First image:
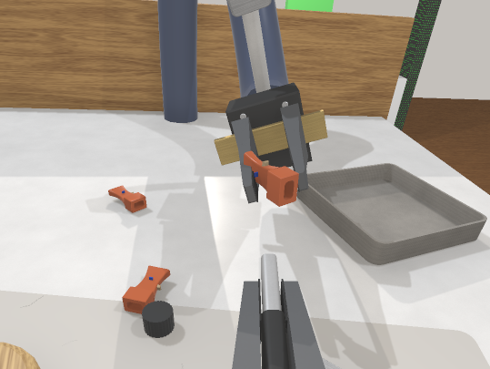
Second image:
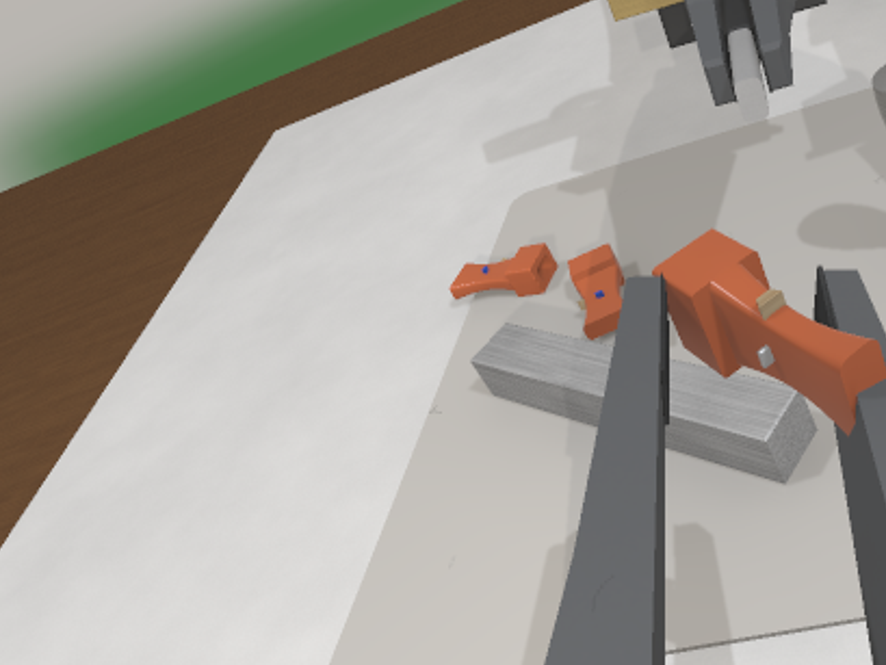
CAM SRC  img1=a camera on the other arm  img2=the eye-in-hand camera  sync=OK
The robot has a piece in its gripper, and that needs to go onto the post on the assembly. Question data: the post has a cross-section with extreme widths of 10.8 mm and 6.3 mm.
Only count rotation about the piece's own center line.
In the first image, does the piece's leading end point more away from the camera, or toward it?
Toward

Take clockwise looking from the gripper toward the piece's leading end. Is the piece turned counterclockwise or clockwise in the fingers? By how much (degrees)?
Counterclockwise, 20°
